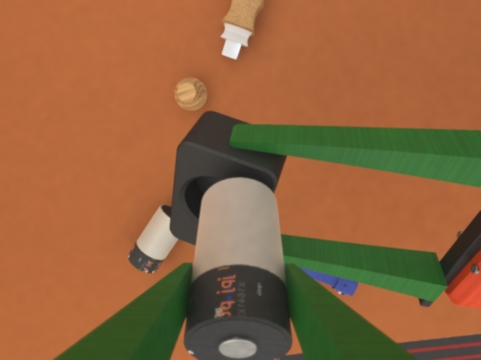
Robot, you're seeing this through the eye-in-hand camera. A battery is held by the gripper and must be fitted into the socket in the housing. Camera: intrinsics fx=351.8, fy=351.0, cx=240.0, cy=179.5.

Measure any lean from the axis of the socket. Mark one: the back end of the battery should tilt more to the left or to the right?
left
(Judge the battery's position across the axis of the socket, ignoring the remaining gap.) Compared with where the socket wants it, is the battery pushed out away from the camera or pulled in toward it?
Pulled in
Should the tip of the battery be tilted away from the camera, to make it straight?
No
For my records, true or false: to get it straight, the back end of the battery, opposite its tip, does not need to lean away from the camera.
False
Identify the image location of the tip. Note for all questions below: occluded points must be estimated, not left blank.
x=239, y=206
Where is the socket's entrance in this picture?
x=216, y=207
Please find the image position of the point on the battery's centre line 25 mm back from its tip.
x=238, y=251
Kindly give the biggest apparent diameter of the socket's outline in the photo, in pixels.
71
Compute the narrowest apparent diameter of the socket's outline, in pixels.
47
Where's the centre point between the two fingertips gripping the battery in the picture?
x=238, y=281
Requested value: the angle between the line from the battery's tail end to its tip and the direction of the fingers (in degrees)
39.4
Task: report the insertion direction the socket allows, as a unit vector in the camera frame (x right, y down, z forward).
[0.29, -0.61, 0.73]
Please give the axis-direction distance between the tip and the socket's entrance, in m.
0.006
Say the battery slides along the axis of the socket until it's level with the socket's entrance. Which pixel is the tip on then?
x=243, y=196
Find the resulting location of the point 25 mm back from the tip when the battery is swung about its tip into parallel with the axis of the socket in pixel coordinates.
x=220, y=249
